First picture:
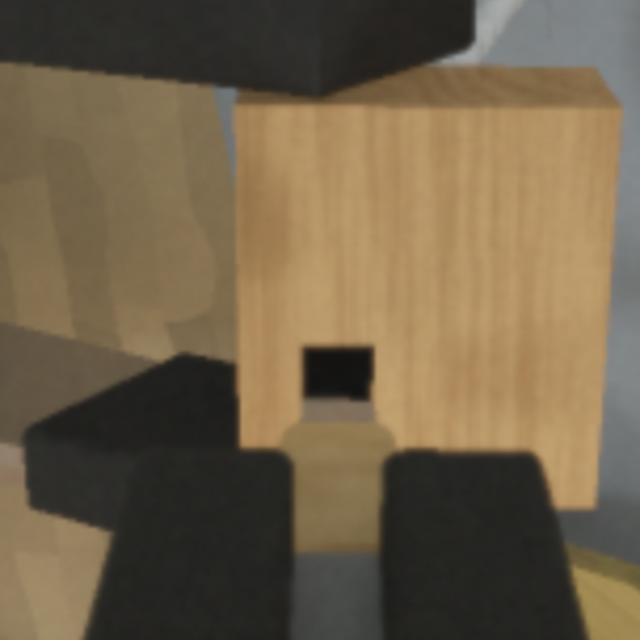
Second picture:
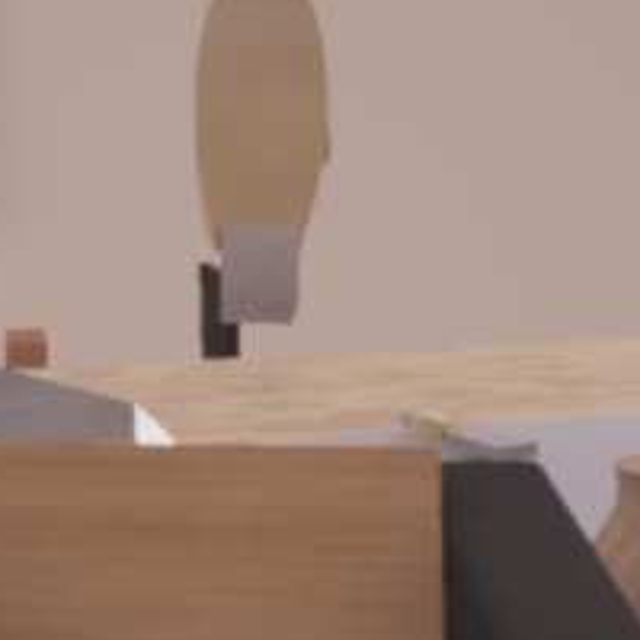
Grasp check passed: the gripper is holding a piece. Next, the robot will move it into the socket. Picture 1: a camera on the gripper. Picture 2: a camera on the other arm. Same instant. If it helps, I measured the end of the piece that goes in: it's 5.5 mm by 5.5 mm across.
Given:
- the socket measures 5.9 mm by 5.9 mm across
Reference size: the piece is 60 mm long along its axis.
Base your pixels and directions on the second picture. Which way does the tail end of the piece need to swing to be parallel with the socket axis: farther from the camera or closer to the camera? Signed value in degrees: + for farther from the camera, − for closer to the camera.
0
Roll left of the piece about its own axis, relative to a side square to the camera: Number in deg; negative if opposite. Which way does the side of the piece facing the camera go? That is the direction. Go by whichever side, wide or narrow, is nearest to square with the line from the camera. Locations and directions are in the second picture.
-2
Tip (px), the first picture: (338, 432)
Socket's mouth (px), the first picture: (337, 378)
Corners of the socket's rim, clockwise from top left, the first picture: (300, 344), (374, 344), (373, 412), (300, 411)
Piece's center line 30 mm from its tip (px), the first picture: (336, 635)
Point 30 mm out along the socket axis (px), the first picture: (335, 548)
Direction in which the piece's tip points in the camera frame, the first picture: [0.00, -0.37, 0.93]
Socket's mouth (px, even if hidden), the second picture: (256, 462)
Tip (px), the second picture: (258, 314)
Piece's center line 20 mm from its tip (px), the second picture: (259, 58)
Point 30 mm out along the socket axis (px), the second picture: (257, 68)
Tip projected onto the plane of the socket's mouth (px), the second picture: (258, 462)
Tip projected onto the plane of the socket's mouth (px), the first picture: (338, 379)
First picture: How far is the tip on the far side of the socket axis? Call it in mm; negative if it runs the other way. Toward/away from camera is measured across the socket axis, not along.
0.1
